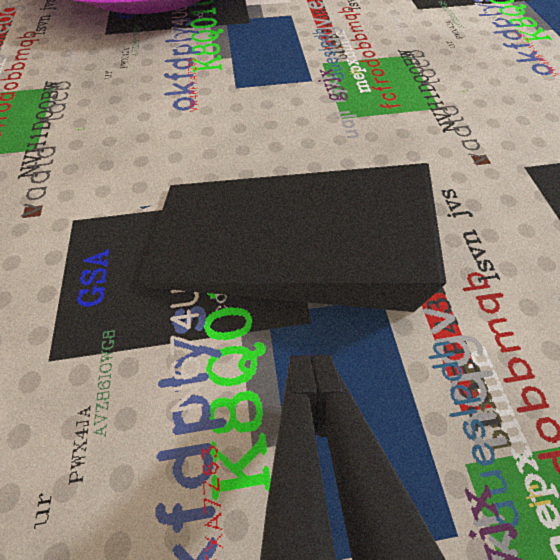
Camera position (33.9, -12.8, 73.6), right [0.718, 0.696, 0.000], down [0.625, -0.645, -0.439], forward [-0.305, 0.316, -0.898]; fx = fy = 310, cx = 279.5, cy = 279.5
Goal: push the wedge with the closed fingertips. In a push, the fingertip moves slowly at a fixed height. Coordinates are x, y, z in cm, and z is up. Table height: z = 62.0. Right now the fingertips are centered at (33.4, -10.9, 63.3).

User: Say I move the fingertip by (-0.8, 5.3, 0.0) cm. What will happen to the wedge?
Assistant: It slides, and turns counterclockwise by about 20° (seen from above).

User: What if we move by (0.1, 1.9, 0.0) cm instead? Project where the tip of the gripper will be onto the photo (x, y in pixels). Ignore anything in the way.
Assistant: (348, 335)
